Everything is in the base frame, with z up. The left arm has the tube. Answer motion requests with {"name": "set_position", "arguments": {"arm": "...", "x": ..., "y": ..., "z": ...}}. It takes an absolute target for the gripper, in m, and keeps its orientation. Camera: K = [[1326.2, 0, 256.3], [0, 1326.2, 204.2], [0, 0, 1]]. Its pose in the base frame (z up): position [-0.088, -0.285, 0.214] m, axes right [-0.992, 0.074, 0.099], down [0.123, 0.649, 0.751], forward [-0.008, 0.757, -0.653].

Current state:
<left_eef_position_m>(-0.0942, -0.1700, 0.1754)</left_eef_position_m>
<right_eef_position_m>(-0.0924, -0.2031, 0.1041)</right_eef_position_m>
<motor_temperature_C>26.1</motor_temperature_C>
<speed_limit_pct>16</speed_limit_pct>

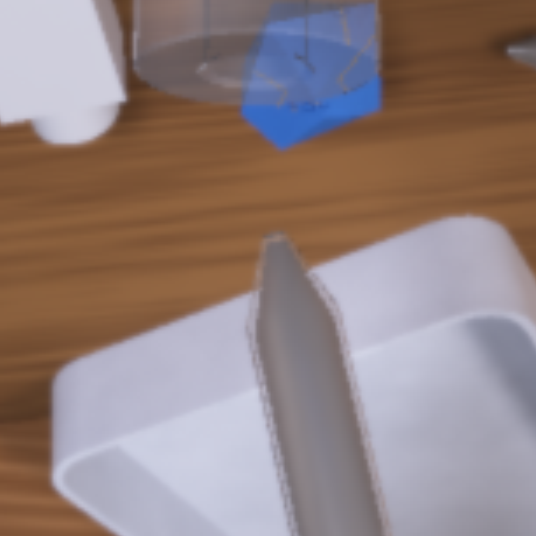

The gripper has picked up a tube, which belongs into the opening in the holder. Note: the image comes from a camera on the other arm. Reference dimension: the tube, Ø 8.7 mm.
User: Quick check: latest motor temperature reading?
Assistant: 26.1 C
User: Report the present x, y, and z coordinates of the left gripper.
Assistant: (-0.0942, -0.1700, 0.1754)
